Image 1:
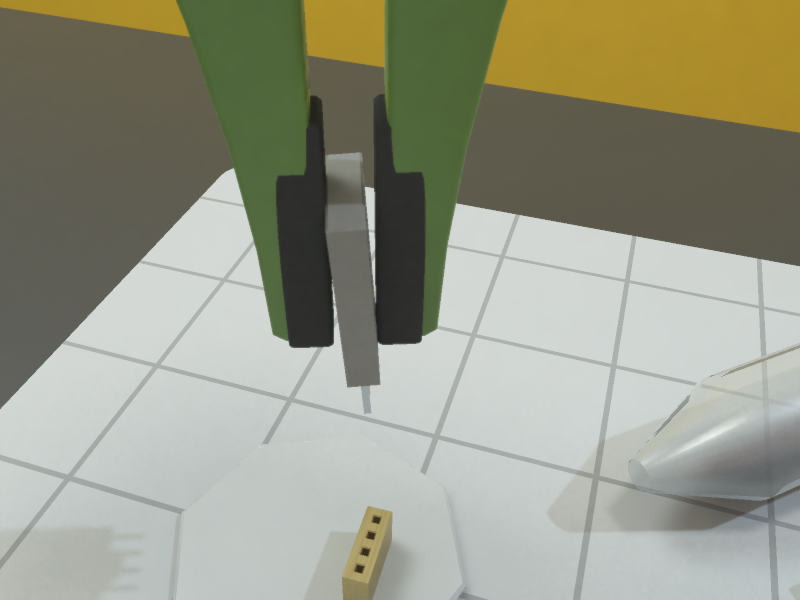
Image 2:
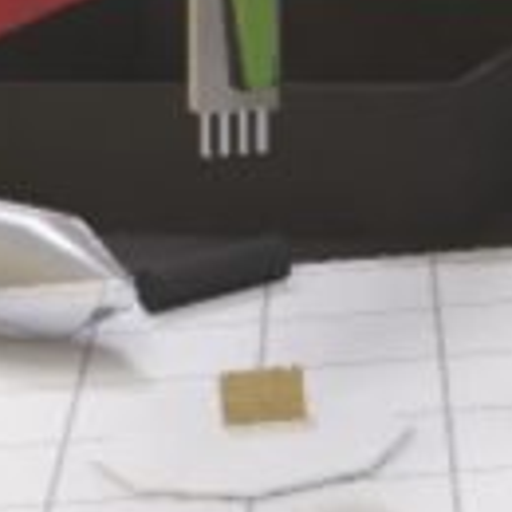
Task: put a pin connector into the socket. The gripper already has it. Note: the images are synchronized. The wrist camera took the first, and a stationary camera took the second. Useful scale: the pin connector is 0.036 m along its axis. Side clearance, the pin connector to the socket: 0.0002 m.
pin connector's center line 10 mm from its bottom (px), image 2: (233, 97)
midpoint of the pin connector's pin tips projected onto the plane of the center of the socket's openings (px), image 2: (255, 372)
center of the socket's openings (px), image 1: (368, 543)
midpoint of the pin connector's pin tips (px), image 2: (233, 153)
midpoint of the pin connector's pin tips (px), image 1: (366, 382)
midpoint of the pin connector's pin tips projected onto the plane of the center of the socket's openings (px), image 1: (369, 539)
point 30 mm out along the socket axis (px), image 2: (244, 211)
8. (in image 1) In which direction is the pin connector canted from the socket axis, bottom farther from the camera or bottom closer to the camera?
farther
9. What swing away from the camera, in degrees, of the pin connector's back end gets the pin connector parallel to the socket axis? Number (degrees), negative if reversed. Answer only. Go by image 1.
5
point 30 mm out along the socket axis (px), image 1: (365, 433)
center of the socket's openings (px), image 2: (260, 372)
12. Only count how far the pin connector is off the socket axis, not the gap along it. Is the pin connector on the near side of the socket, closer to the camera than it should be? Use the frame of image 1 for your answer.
No
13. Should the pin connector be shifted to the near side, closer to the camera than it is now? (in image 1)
Yes
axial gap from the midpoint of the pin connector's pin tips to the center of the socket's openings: 0.0407 m
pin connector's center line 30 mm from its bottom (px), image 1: (348, 225)
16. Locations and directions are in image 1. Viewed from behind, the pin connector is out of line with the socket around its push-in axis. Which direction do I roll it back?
Clockwise
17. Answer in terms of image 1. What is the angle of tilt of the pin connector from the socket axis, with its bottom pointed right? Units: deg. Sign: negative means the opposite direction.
3
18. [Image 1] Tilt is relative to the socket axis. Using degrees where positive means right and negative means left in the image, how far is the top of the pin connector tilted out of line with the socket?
-3°
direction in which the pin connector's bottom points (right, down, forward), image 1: [0.04, 0.71, 0.70]
